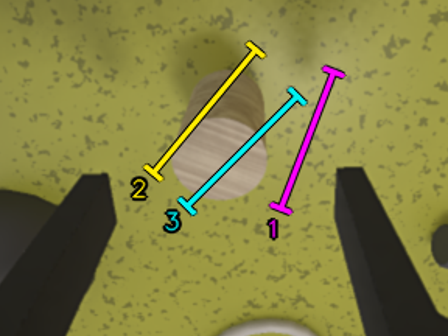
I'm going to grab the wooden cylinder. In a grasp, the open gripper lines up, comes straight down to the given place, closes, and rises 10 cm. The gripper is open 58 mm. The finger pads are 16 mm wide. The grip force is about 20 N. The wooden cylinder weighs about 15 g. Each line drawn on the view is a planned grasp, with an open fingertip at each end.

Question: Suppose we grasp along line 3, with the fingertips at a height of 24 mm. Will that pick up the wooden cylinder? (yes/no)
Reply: yes
